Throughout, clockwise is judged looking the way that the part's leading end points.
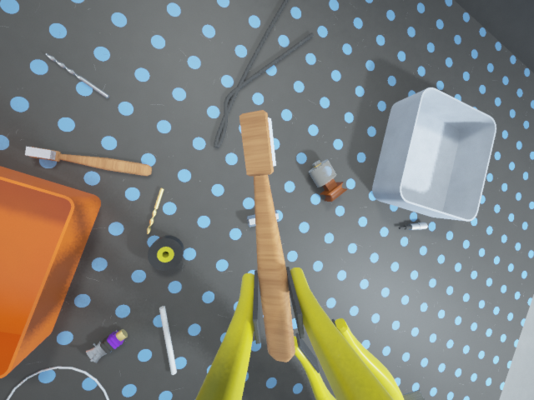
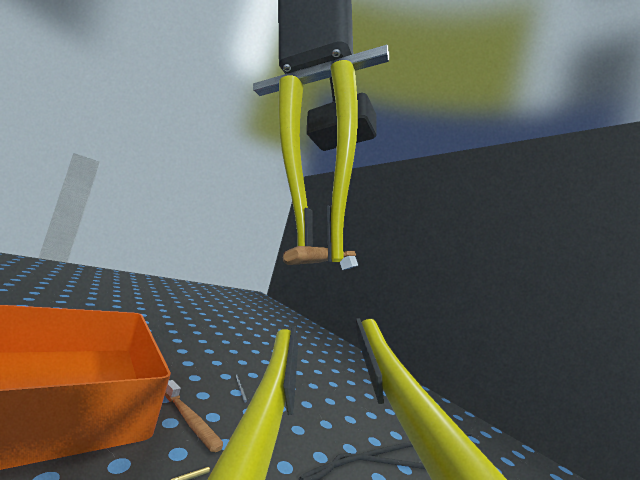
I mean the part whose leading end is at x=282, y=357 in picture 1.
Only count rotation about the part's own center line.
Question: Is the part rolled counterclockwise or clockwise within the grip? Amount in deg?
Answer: 18° clockwise

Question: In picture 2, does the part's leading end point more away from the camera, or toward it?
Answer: Toward
